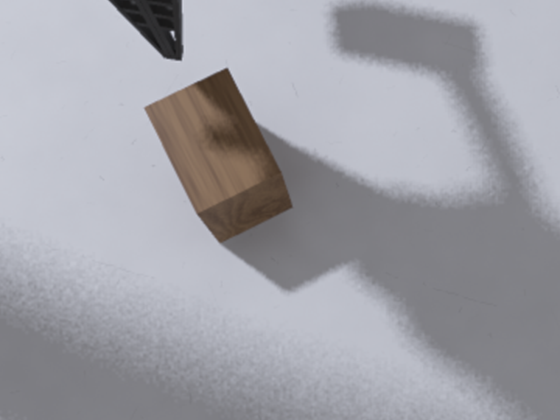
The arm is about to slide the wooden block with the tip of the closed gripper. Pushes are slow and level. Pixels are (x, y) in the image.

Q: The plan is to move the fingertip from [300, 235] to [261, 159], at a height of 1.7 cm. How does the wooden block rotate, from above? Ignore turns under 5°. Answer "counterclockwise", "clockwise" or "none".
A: counterclockwise
